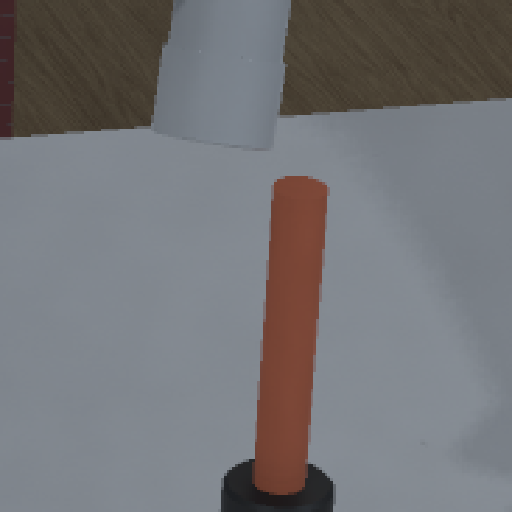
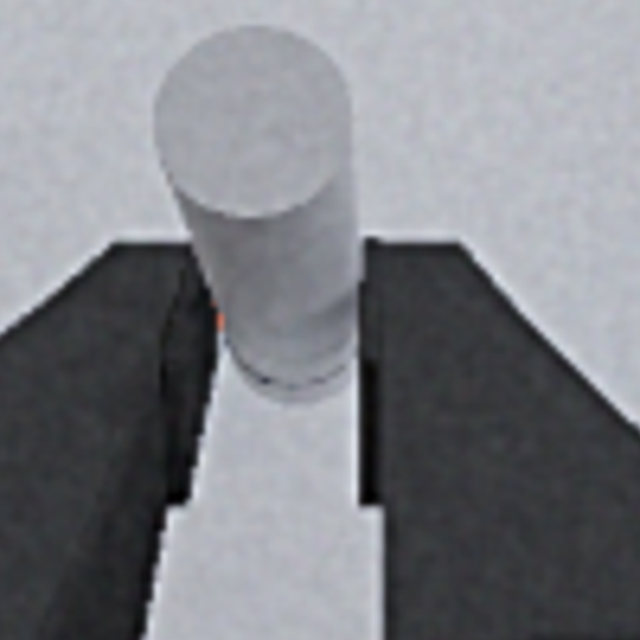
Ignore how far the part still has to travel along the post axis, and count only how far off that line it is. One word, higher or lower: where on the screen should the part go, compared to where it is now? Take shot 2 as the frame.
higher

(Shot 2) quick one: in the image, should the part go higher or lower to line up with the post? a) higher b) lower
a

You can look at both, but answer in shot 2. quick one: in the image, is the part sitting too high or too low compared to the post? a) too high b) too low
b

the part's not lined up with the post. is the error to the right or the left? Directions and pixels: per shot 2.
to the right

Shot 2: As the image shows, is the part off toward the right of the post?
Yes

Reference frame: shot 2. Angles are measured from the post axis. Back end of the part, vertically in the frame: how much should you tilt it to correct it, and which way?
4°, up

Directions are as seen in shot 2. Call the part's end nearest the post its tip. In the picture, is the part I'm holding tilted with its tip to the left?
No

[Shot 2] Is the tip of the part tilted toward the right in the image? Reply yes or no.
yes

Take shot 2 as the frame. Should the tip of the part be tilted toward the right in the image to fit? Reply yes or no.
no
